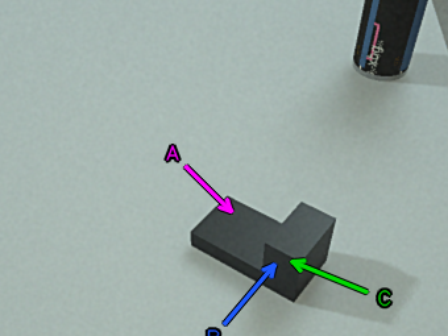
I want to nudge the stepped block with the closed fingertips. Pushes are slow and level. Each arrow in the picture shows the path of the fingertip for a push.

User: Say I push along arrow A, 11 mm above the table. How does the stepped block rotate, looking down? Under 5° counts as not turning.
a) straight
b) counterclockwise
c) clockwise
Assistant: a
